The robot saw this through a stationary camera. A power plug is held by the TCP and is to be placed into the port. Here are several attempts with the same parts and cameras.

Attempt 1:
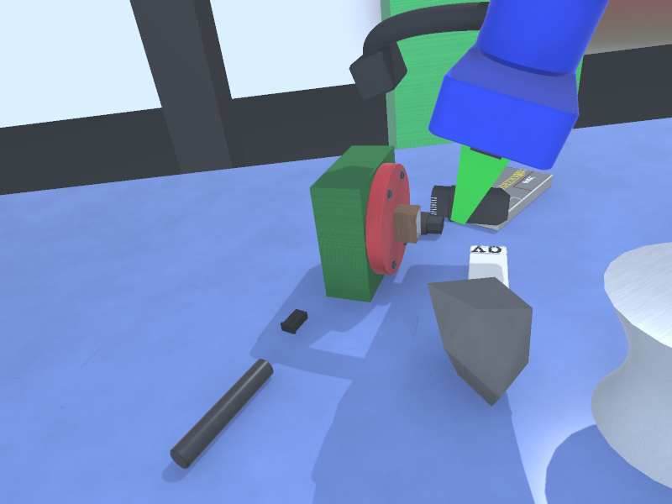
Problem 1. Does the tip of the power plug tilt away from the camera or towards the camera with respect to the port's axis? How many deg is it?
Towards, 1 degree

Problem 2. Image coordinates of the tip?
(432, 202)

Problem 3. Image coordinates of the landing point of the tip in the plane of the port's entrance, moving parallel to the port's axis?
(421, 201)

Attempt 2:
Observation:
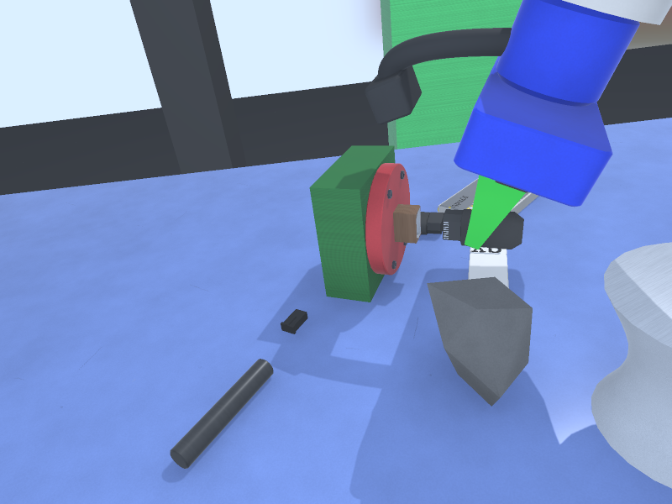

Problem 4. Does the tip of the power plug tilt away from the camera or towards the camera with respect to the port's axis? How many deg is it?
0 degrees

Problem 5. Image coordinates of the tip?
(444, 226)

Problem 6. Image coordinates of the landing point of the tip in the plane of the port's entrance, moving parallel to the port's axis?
(418, 224)

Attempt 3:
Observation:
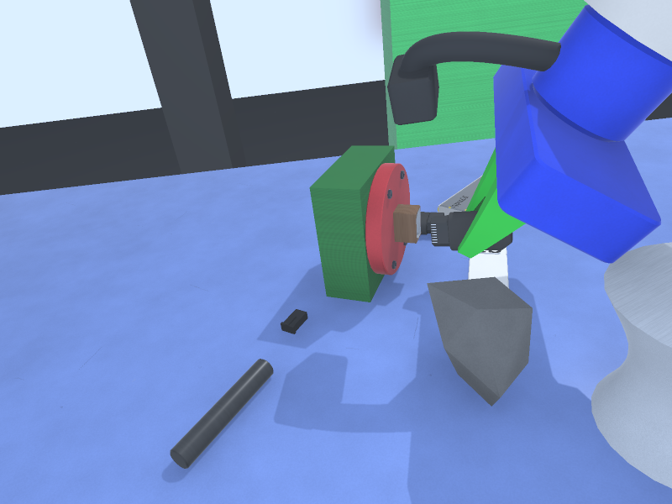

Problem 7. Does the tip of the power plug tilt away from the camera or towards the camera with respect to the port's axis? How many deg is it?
Away, 8 degrees

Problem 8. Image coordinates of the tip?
(433, 231)

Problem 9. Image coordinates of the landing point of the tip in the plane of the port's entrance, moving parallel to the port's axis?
(416, 230)
